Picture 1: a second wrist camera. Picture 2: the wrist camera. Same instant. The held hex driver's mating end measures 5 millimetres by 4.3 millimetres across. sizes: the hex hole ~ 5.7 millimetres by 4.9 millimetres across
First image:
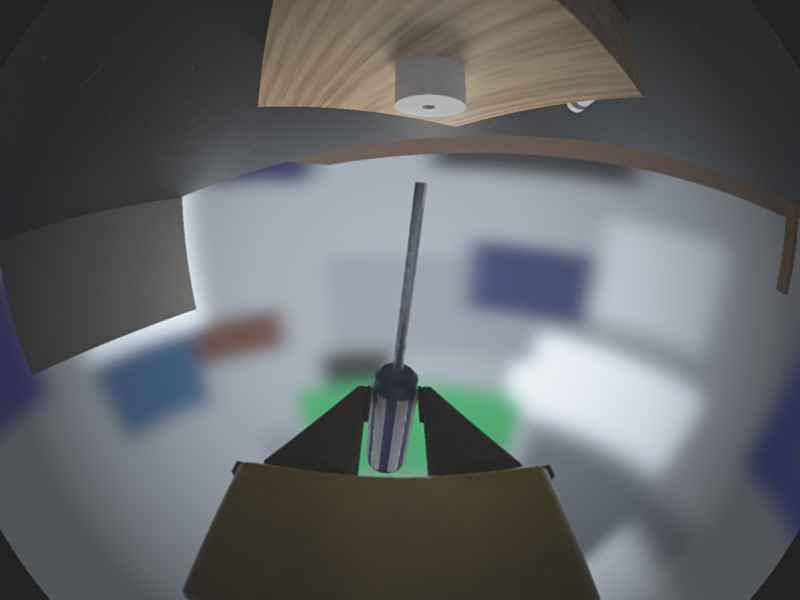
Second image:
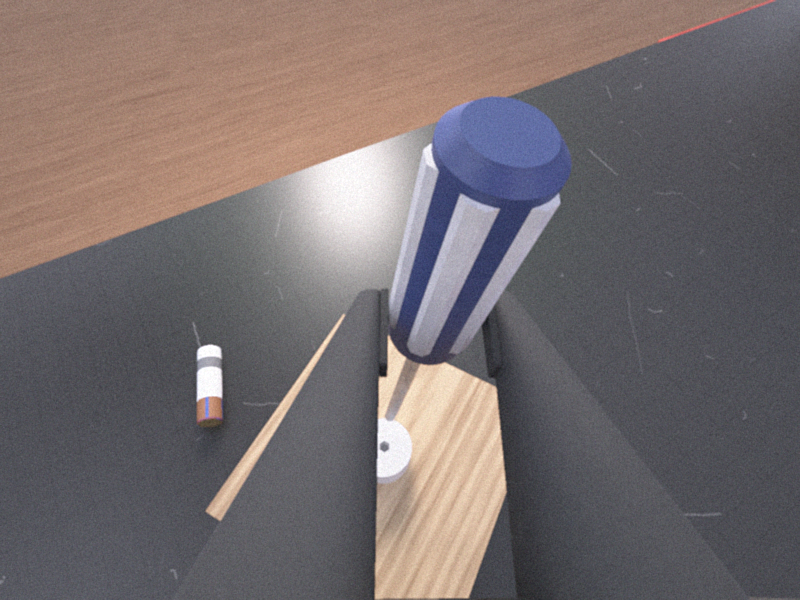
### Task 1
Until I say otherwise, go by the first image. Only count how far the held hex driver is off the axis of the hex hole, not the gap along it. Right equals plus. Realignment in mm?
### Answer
2.7 mm

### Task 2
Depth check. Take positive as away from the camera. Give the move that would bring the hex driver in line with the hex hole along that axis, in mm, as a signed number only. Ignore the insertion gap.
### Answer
-4.4

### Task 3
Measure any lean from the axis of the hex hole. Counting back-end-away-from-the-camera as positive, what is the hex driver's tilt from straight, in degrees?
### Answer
-3 degrees

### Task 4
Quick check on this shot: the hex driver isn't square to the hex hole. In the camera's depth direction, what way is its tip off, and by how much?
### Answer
Away from the camera, 3°

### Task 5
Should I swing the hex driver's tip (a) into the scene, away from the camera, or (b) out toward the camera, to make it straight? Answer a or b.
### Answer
b

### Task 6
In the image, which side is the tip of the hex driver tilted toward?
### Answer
Right
